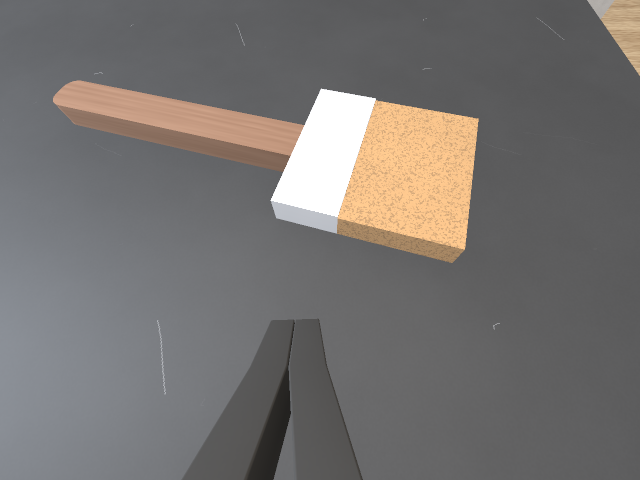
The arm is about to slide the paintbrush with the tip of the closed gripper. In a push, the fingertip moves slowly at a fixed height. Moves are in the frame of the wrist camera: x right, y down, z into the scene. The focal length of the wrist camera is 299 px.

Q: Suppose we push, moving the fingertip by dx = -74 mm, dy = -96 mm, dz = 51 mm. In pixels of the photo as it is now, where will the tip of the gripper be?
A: [150, 105]

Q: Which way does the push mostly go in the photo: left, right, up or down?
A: up

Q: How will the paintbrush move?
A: It slides, and turns clockwise by about 10° (seen from above).

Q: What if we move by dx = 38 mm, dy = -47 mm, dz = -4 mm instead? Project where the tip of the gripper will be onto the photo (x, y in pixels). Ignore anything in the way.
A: [420, 186]

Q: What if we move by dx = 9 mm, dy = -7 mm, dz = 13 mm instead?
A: [323, 308]
